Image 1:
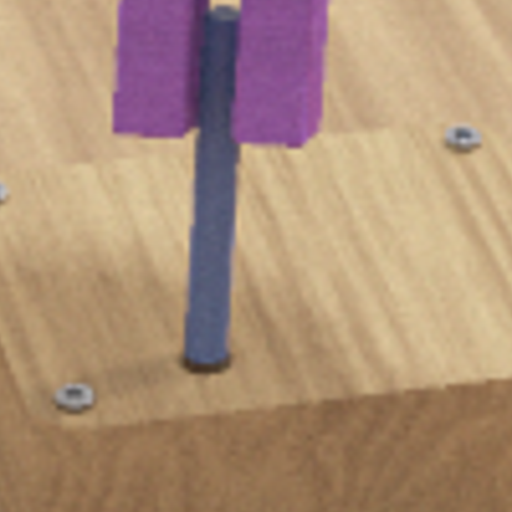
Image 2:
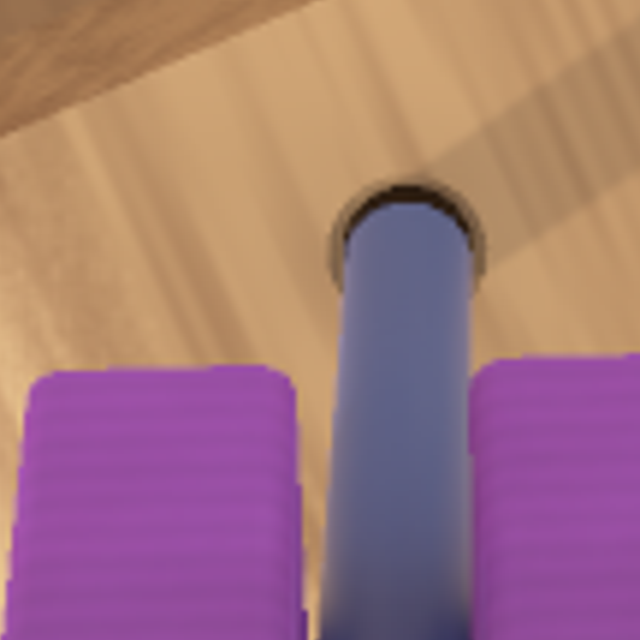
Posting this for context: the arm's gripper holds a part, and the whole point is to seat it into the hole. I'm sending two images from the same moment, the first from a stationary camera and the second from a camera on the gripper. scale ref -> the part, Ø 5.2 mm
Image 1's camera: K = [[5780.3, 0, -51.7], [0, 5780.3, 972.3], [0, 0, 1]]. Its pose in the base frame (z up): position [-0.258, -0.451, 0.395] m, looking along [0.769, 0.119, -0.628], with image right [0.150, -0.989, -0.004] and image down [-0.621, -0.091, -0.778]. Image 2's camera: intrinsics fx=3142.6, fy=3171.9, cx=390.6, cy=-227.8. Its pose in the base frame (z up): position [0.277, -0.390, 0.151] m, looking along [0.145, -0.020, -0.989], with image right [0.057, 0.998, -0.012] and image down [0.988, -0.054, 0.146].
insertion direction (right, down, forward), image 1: [0.00, 0.78, 0.63]
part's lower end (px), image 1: (205, 356)
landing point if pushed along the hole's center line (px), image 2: (408, 252)
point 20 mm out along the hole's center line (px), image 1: (209, 213)
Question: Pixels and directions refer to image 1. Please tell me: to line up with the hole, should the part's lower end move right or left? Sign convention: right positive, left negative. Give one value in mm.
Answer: 0.0
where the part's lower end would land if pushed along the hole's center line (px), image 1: (205, 359)
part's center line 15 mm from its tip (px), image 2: (402, 428)
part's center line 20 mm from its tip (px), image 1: (214, 199)
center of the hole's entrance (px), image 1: (205, 359)
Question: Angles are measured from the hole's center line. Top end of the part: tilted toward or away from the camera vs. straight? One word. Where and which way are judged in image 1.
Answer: away
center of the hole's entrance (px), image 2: (407, 253)
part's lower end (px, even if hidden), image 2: (408, 256)
